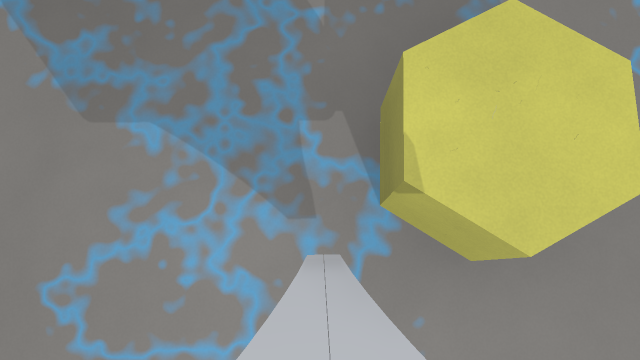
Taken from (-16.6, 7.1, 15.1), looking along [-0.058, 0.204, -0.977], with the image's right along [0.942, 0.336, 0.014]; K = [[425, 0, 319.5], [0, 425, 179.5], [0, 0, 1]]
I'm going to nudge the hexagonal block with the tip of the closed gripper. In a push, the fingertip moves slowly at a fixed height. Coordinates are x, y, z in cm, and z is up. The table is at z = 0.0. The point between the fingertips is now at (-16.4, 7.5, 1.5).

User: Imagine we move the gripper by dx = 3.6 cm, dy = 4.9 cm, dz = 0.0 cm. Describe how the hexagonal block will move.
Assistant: It slides along with almost no turn.

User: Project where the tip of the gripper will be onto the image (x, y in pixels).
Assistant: (473, 156)

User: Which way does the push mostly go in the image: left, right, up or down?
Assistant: right

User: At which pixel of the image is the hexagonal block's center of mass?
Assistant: (490, 141)

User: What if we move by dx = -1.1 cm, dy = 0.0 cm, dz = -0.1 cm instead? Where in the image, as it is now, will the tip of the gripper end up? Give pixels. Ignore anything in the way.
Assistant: (290, 250)
